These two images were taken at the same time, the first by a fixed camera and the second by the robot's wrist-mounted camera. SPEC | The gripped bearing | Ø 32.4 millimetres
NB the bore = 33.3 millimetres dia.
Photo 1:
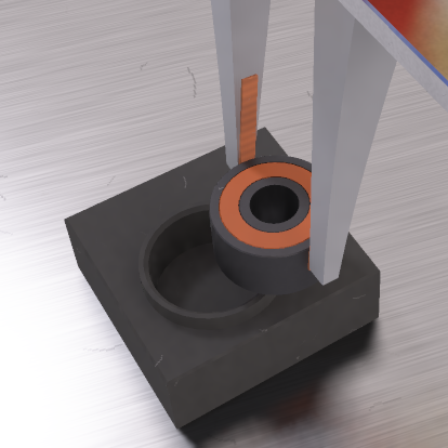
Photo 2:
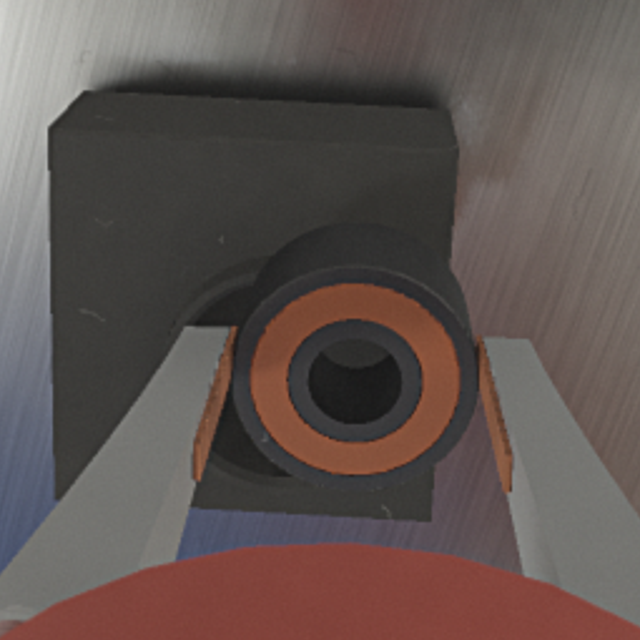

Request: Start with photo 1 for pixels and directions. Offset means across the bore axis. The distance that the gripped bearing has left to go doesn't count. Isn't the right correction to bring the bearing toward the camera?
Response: No

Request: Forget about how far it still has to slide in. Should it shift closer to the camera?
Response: No

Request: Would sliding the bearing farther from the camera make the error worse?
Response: No

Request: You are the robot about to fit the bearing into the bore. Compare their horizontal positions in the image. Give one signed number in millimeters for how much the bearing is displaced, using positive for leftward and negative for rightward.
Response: -17 mm

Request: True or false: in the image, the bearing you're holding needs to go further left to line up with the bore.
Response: True
